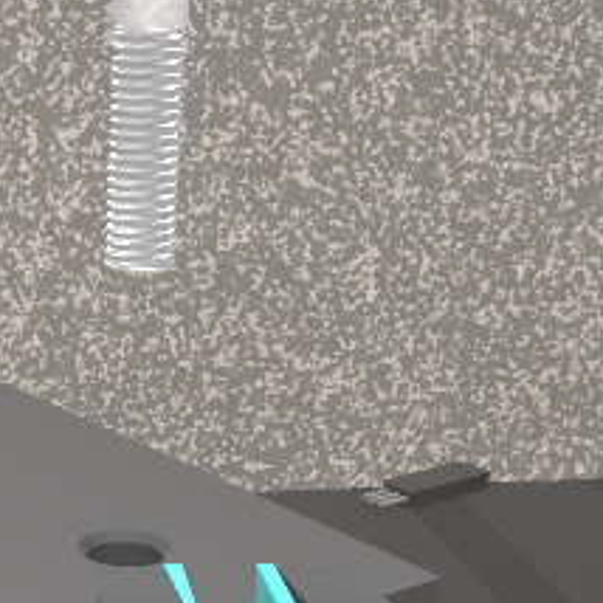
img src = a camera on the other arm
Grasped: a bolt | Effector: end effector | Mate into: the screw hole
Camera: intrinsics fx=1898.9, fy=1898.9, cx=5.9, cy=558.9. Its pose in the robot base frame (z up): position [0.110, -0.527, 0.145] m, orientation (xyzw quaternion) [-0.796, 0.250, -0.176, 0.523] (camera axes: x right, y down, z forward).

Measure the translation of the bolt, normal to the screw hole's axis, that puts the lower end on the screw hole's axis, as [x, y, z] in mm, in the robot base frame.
[0.2, 0.4, 0.0]

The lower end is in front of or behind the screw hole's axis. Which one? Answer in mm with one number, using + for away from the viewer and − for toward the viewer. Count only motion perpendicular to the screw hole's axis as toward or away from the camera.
-0.4

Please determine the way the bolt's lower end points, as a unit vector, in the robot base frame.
[0.00, 0.00, -1.00]

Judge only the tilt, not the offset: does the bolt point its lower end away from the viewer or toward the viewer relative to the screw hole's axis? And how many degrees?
Toward, 0.1°

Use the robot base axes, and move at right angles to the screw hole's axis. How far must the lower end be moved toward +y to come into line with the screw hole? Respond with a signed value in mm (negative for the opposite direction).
0.4

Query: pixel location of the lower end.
(139, 265)

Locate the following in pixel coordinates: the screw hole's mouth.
(125, 548)

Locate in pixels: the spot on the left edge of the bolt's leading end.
(104, 264)

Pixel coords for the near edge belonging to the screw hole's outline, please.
(124, 563)

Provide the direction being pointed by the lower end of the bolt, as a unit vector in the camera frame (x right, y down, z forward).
[-0.02, 0.92, 0.39]

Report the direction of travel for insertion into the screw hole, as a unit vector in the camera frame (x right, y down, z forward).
[-0.02, 0.92, 0.39]

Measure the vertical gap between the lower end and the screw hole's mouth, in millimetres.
33.7 mm

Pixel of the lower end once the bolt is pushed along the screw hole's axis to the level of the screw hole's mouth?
(126, 549)

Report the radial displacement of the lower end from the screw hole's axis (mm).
0.4 mm
